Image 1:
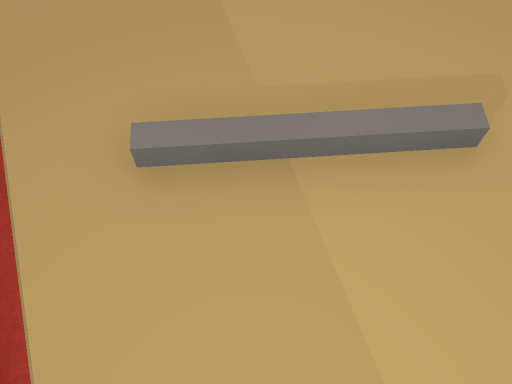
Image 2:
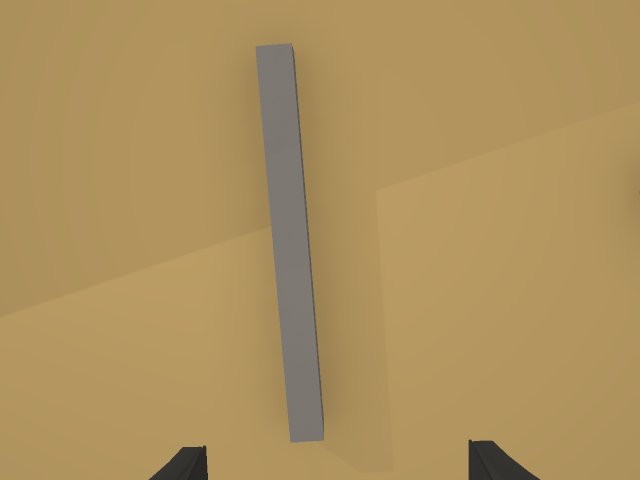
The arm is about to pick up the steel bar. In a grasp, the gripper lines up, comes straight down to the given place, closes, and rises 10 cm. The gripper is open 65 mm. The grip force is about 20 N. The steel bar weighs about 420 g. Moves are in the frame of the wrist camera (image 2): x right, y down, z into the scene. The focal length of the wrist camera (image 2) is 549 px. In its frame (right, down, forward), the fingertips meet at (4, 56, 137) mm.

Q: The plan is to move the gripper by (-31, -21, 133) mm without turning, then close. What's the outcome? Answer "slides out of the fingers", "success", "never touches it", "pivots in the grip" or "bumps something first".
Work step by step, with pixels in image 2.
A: Open fingertips: (200, 312) and (332, 309)
Their height above the table: 5 mm
Way in: clear.
The fingers overlap it by 13 mm from their tips.
Width at the pads: 16 mm
Once gripped, the pads press on it about 5° from head-on.
Weight: about 420 g
Center of mass: (292, 248), 31 mm horizontally from the middle of where it's gripped
The pads can hold that.
Answer: success

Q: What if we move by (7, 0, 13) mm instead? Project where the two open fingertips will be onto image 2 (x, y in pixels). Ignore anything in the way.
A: (244, 445) and (482, 440)

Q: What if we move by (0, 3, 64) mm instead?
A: (243, 401) and (420, 397)

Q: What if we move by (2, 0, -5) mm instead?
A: (210, 473) and (480, 468)

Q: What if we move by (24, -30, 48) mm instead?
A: (307, 318) and (501, 313)

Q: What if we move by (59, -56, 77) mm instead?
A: (398, 240) and (566, 235)
